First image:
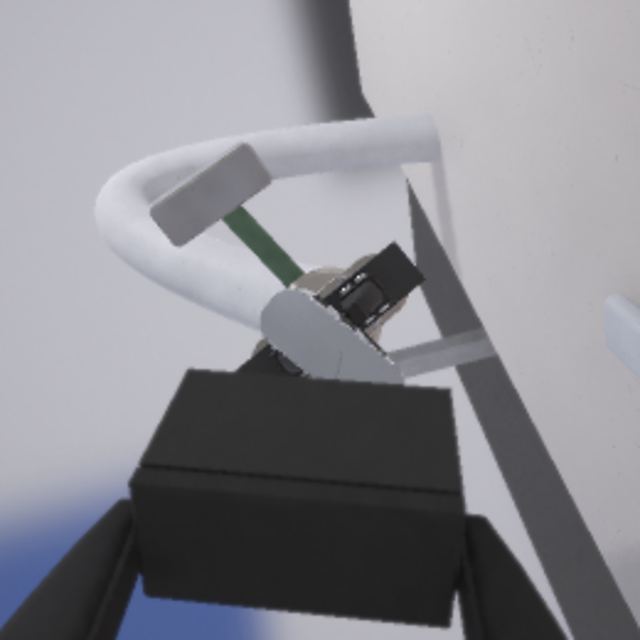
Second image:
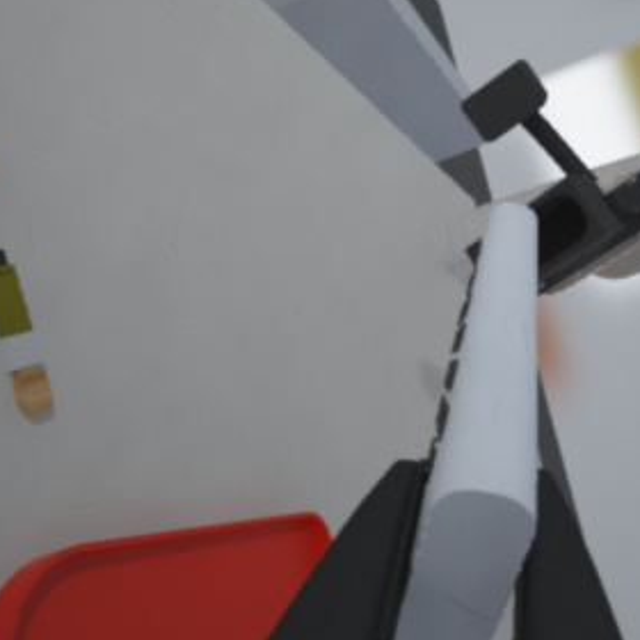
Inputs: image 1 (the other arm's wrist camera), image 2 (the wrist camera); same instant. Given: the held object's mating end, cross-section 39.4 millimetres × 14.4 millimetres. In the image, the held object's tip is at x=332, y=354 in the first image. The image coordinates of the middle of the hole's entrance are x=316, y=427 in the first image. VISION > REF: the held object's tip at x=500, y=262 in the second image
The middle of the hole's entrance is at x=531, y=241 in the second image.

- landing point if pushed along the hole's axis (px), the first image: x=316, y=442
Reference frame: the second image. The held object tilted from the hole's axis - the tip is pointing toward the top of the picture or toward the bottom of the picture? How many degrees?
up, 26°
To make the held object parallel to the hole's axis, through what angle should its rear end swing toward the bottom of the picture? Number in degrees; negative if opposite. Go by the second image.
-26
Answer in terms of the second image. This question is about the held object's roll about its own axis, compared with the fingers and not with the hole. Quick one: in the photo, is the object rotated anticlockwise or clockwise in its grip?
It's rotated clockwise in its grip.
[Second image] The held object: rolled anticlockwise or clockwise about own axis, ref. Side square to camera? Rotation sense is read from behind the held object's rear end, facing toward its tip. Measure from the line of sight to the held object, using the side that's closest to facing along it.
clockwise
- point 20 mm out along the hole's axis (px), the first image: x=327, y=366
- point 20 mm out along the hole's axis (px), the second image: x=508, y=248
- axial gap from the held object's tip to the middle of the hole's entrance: 30.2 mm
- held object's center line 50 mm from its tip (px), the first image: x=330, y=338
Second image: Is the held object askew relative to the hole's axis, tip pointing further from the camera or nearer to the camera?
further
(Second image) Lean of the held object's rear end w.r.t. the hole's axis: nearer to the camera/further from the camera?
nearer
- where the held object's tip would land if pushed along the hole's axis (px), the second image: x=537, y=251
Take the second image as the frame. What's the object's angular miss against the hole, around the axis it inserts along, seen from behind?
36 degrees counterclockwise
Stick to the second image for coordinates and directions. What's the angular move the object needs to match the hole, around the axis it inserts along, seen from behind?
36 degrees clockwise
